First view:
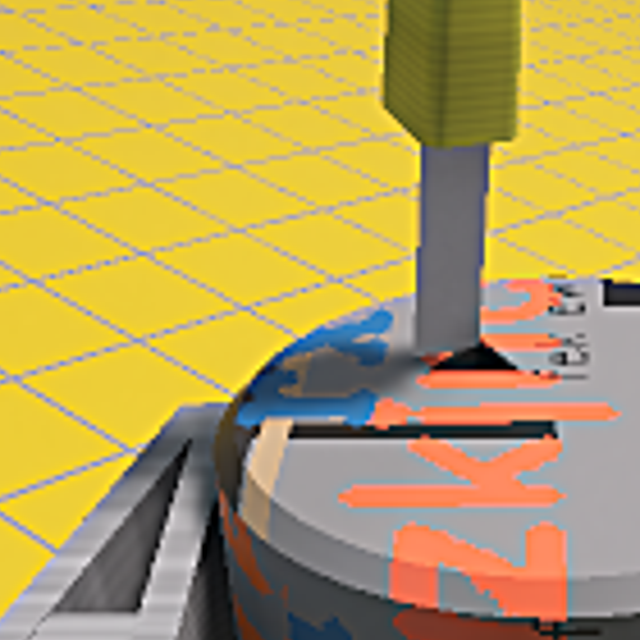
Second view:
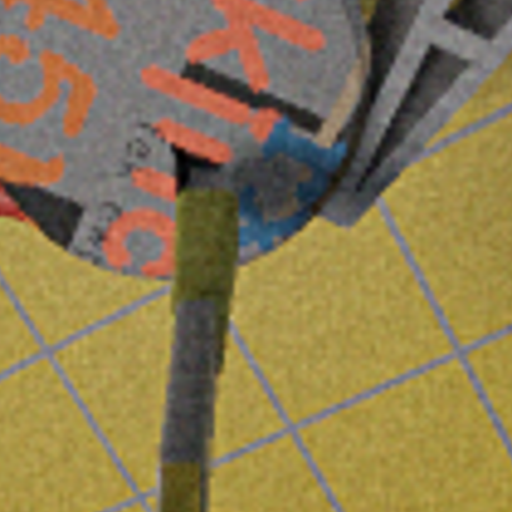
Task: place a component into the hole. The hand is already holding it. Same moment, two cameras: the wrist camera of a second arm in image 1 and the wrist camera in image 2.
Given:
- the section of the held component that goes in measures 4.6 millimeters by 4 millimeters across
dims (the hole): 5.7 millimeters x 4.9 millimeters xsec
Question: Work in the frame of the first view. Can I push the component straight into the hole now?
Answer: Not yet. Tilt the component's tail end 4 deg to the left and 3 deg away from the viewer, pivoting on its tip. Turn it 25 deg clockwise, as seen from its tail end. Shift the component 2.4 mm to the right. Then guide it straight in.
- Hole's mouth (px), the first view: (475, 359)
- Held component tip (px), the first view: (438, 343)
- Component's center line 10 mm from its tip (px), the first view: (444, 200)
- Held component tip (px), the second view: (211, 181)
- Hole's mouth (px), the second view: (190, 169)
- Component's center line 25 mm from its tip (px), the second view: (203, 268)
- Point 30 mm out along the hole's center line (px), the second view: (195, 296)
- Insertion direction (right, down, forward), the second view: [0.04, -0.62, 0.78]
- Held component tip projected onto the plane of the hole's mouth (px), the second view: (211, 176)
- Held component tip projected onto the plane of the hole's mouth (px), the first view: (439, 361)
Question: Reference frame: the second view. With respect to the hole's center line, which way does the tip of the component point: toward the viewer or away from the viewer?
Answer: Away
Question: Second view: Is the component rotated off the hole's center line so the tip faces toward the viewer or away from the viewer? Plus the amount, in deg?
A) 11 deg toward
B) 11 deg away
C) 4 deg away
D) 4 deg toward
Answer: C
